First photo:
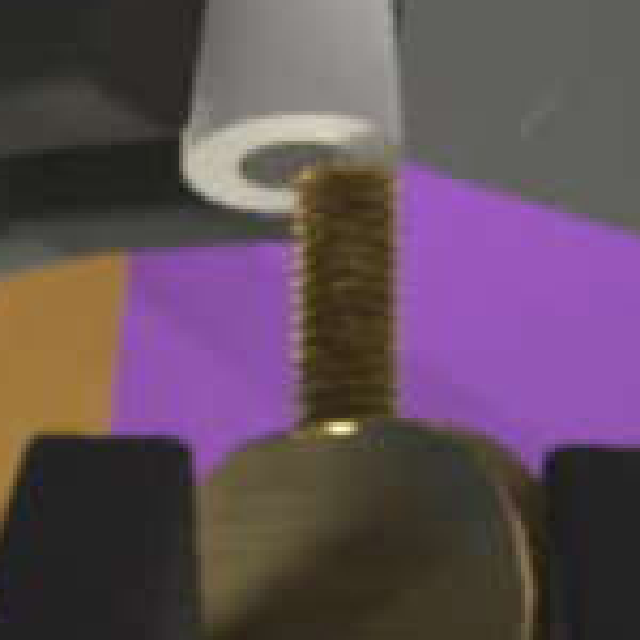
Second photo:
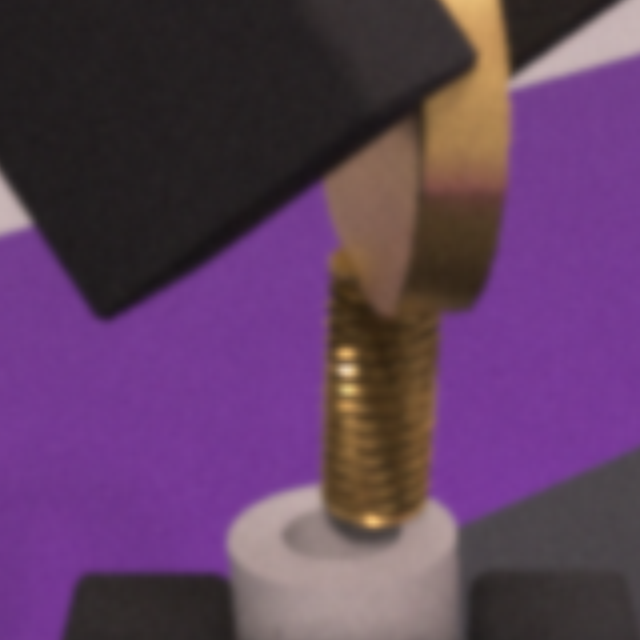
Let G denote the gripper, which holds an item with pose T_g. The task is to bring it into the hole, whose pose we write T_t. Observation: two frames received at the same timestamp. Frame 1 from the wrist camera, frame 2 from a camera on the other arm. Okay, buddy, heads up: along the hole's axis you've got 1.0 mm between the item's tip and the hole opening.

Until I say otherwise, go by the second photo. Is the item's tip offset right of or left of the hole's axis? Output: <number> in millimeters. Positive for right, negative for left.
+2.3

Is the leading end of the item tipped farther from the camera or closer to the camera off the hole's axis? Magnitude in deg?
7° farther

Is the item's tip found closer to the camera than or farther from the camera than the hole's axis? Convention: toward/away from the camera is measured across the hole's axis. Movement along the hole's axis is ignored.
farther

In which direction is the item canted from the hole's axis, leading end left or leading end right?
left
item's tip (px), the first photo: (347, 178)
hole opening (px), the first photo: (295, 166)
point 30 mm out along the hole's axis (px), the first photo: (317, 595)
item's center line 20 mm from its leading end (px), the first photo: (348, 460)
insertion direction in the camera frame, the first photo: [-0.07, -0.89, 0.45]
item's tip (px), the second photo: (373, 498)
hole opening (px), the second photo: (342, 531)
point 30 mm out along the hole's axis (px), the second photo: (322, 101)
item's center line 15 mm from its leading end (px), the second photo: (384, 306)
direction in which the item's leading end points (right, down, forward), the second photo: [-0.04, 0.92, 0.40]
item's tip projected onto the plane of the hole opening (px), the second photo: (374, 511)
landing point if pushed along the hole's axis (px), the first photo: (346, 165)

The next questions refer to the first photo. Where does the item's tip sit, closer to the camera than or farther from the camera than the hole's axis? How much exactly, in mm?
0.5 mm farther
